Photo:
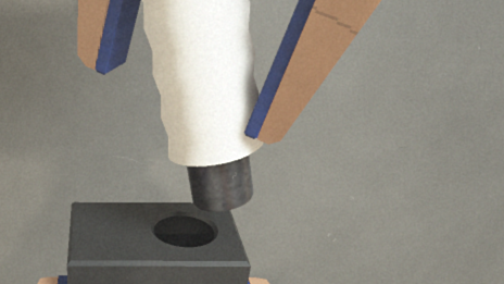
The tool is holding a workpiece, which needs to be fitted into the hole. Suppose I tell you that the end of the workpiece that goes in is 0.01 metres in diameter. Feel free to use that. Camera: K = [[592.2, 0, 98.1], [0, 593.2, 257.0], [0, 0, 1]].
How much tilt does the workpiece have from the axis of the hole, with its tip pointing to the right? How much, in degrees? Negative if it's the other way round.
15
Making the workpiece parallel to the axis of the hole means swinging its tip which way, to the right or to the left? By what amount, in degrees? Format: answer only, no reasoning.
15° left
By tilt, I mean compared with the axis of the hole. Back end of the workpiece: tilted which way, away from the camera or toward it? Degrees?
Away from the camera, 3°
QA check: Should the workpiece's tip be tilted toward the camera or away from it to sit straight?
The tip should be tilted 3° away from the camera.
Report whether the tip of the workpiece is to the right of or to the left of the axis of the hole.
right
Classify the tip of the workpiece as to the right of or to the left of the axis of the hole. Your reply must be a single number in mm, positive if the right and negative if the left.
5.9
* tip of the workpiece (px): (223, 198)
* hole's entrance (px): (184, 228)
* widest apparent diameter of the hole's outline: 61 px
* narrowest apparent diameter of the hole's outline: 32 px
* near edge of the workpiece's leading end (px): (221, 211)
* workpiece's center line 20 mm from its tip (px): (205, 78)
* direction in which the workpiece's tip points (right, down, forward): [0.23, 0.85, 0.47]
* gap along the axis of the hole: 7.9 mm
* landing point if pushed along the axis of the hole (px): (217, 238)
